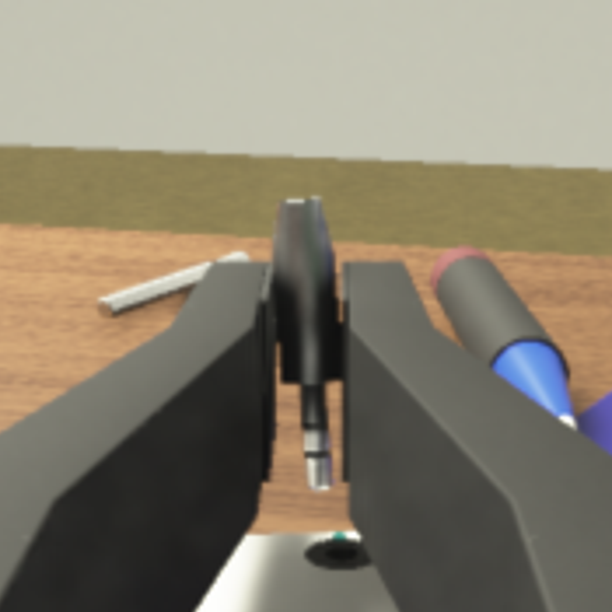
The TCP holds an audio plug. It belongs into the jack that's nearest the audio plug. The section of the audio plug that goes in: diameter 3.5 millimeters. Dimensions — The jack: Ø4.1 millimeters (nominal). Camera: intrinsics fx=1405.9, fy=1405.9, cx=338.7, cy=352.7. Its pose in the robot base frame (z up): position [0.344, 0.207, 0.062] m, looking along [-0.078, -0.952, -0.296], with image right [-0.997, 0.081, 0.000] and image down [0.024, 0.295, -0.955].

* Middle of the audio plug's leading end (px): (320,488)
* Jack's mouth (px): (342,553)
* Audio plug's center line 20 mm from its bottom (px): (308,332)
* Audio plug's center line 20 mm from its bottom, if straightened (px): (319,337)
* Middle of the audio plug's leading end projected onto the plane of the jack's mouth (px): (320,529)
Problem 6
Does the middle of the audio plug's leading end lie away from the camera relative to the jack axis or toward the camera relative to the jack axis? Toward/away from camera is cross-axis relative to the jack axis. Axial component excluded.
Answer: Away
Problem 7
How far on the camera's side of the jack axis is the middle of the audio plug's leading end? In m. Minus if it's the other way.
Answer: -0.0072
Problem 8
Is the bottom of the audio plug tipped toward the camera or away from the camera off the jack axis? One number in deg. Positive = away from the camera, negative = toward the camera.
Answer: -9.1
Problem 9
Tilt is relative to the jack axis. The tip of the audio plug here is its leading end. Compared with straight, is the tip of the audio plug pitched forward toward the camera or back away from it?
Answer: The tip is pitched forward toward the camera.
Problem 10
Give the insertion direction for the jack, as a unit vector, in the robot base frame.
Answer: [0.00, 0.00, -1.00]
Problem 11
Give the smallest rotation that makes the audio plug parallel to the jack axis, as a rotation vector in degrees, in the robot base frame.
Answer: [-9, -3, 0]
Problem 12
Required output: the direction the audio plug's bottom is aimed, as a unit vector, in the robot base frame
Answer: [-0.06, 0.16, -0.99]
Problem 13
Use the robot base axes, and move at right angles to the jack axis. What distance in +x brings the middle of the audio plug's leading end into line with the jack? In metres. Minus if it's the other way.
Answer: -0.0022
